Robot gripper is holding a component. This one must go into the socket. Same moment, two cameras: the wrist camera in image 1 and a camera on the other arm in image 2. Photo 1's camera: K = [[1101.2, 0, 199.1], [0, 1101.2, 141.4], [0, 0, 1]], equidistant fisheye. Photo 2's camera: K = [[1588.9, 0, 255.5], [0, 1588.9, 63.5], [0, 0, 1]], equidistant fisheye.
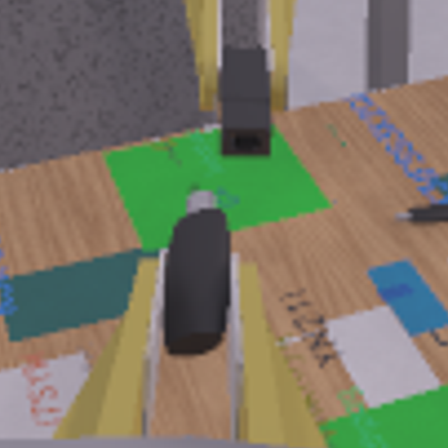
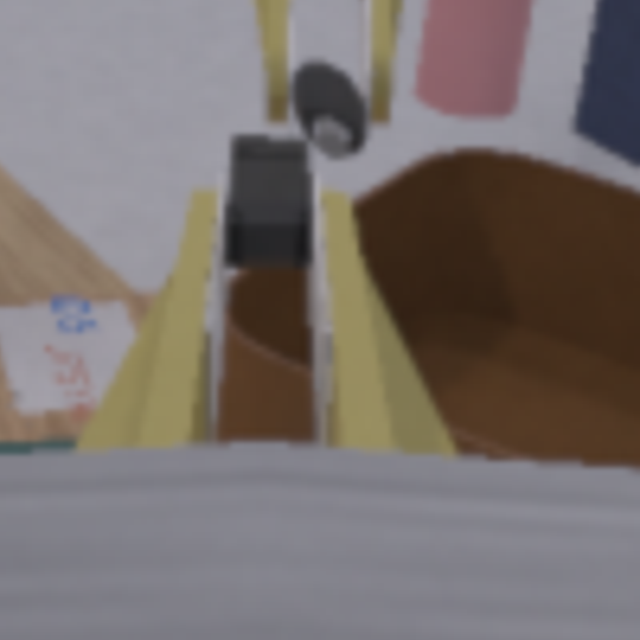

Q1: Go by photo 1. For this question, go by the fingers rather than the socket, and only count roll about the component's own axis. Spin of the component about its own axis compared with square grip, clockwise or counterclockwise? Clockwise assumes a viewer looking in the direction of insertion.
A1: counterclockwise

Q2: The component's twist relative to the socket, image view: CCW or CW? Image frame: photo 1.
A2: CCW

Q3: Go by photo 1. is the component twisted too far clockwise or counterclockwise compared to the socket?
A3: counterclockwise
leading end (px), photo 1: [201, 197]
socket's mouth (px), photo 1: [245, 143]
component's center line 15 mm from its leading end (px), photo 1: [197, 267]
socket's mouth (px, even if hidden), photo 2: [270, 164]
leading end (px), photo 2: [331, 145]
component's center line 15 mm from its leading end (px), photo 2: [330, 110]
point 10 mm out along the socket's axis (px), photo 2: [270, 138]
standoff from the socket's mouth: 12.0 mm
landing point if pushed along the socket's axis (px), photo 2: [335, 177]
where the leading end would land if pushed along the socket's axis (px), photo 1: [202, 147]

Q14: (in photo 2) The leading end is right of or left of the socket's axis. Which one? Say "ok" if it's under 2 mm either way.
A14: right

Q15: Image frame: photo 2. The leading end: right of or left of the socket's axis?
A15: right
